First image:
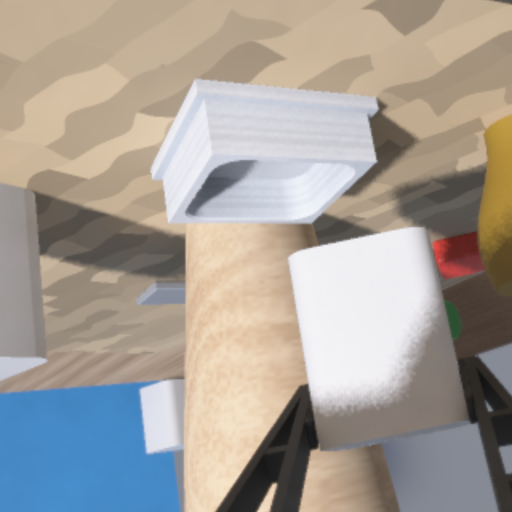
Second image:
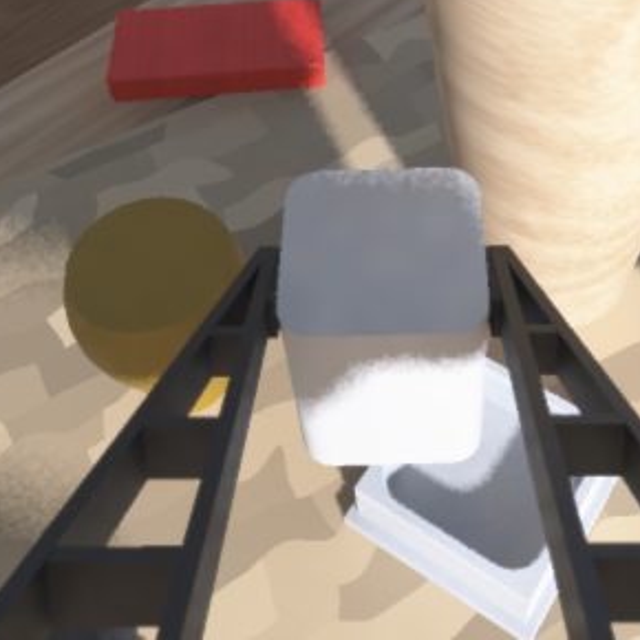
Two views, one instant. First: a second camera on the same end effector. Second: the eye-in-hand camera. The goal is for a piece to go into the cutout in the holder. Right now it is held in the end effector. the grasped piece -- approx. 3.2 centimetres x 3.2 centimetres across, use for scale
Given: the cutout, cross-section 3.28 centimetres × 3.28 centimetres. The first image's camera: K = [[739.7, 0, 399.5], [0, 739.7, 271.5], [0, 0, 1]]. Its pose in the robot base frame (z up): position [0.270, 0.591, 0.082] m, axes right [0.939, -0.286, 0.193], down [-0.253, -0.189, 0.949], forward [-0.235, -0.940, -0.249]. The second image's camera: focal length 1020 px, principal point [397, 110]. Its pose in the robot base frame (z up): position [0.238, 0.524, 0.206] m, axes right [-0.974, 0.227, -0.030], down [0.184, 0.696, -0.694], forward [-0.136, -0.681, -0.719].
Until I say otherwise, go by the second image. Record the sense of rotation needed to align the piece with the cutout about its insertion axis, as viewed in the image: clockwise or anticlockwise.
clockwise
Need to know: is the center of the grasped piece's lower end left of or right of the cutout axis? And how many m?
0.0188 m left
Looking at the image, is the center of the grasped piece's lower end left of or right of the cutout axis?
left
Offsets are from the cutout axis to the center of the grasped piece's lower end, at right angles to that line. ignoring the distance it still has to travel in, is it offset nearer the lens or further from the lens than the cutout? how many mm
further from the lens, 6.4 mm
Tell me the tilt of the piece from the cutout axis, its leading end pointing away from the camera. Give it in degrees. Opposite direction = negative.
0
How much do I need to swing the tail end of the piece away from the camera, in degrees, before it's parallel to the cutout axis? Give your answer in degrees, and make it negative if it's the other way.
0
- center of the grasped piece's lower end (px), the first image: [364, 257]
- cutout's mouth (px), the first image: [269, 193]
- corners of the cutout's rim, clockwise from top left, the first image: [221, 160], [361, 166], [306, 219], [181, 219]
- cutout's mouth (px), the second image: [490, 459]
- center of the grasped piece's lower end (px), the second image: [391, 381]
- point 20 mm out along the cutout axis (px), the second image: [494, 409]
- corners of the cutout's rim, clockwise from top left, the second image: [461, 356], [604, 435], [523, 580], [373, 483]
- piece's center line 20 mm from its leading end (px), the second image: [387, 323]
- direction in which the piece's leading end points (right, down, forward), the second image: [0.03, 0.69, 0.72]
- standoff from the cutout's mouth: 0.0180 m
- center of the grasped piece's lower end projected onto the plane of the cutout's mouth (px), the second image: [394, 427]
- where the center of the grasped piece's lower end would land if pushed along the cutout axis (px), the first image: [350, 187]
